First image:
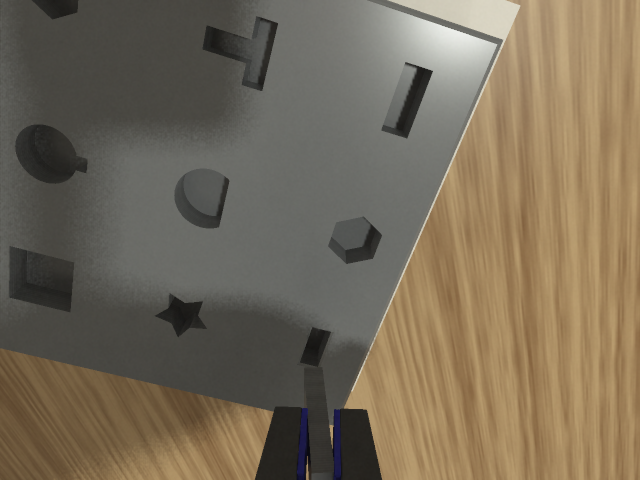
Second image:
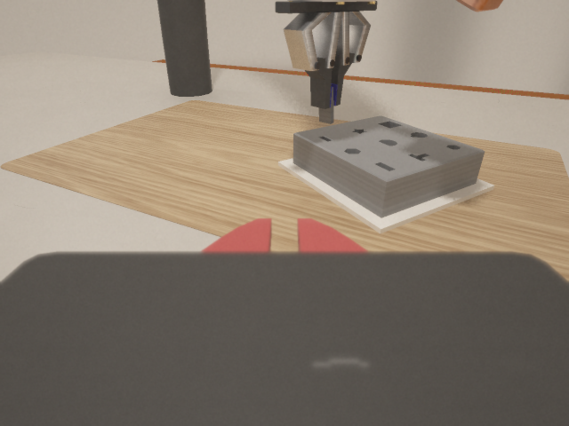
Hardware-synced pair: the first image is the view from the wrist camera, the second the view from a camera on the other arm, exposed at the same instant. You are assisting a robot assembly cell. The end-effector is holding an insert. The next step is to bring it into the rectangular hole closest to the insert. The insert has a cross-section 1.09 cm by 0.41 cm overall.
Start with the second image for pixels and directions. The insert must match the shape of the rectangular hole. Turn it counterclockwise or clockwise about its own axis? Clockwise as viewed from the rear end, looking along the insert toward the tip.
clockwise

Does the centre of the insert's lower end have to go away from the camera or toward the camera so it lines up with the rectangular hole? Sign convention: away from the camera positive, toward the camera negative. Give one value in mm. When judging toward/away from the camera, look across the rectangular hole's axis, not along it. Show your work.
The second image: tip at x=326, y=122, rectangular hole at x=325, y=138
The first image: tip at x=312, y=385, rectangular hole at x=315, y=348
Let g be the gap along the axis, d the offset away from the second image's camera, and s the offset to the right in the second image
s ≈ -0.1 mm
In the second image it looks 12.2 mm out along the axis: 0.94 g + 0.33 d = 12.2
In the first image it looks -0.2 mm across the axis (right is positive): -0.79 d - 0.61 s = -0.2
Solving: g = 12.9 mm, d = 0.3 mm
So: -0.3
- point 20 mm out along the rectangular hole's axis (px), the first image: x=312, y=408
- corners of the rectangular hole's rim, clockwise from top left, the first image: x=312, y=328, x=331, y=333, x=317, y=368, x=299, y=363
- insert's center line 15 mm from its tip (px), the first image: x=317, y=440
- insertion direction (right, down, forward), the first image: [0.02, -0.43, 0.90]
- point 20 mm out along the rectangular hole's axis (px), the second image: x=327, y=112
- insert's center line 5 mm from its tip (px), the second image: x=326, y=115
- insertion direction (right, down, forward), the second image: [0.00, 0.87, 0.50]
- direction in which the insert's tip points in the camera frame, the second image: [0.09, 0.84, 0.54]
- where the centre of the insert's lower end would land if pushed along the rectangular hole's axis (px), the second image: x=325, y=138
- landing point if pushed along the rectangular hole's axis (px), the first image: x=314, y=349

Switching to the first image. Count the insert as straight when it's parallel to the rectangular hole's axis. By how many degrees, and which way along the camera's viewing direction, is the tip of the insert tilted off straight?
2° toward the camera

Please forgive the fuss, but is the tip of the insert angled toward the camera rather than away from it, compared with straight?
Yes

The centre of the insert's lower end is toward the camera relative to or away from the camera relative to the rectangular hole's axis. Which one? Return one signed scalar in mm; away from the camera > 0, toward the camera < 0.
+0.2
